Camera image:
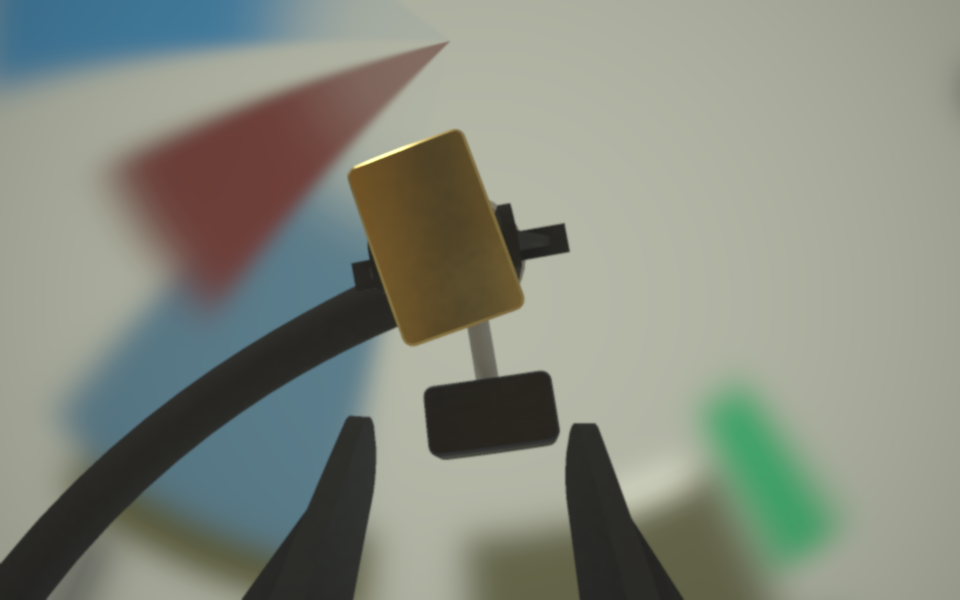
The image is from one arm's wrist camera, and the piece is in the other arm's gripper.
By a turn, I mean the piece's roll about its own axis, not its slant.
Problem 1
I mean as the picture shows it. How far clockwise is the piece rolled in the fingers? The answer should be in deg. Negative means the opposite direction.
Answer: -9

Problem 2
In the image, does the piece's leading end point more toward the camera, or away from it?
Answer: toward
